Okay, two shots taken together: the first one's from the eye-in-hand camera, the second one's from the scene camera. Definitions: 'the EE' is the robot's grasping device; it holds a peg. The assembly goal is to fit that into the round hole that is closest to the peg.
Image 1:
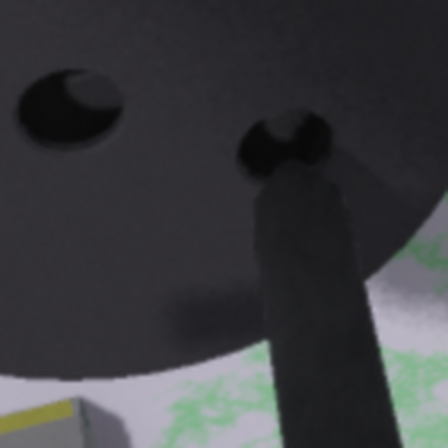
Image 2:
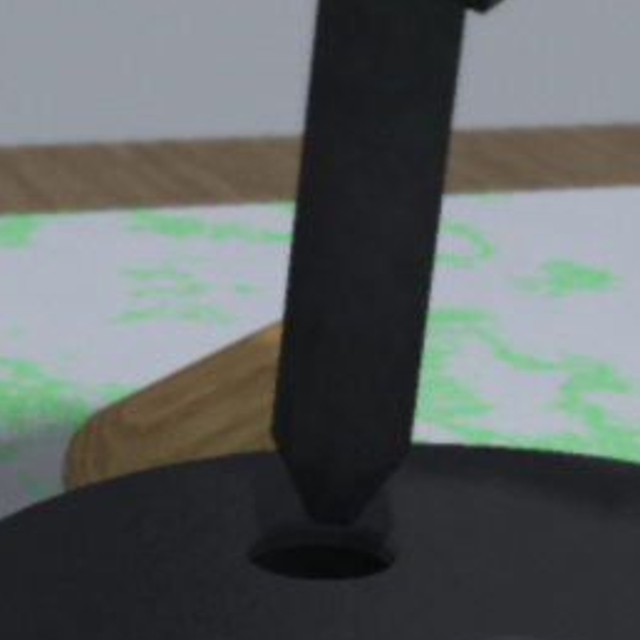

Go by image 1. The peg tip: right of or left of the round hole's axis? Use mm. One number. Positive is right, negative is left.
-0.4

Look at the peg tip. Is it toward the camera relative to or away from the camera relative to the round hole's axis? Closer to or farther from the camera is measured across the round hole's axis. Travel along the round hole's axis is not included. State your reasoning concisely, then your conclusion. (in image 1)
Image 1: tip at (291, 171), round hole at (287, 150)
Image 2: tip at (331, 516), round hole at (321, 549)
Let g be the gap along the axis, d the offset away from image 1's camera, and s the offset to the right in image 1
s ≈ -0.4 mm
In image 1 it looks 3.2 mm out along the axis: 0.68 g + 0.74 d = 3.2
In image 2 it looks 3.3 mm out along the axis: 0.93 g + 0.34 d + 0.13 s = 3.3
Solving: g = 3.0 mm, d = 1.5 mm
So: Away
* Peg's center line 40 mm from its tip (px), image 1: (331, 386)
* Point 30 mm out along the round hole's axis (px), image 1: (334, 295)
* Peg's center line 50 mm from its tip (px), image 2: (388, 32)
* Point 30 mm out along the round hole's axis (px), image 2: (331, 261)
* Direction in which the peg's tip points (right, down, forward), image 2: [-0.11, 0.95, 0.29]
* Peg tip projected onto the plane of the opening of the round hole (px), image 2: (330, 545)
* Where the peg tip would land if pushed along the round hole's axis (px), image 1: (287, 158)

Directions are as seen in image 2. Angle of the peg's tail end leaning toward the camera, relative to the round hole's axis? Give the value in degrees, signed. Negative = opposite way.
2

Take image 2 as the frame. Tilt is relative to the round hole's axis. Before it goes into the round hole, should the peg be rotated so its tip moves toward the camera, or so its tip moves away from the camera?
It should be rotated so its tip moves toward the camera.
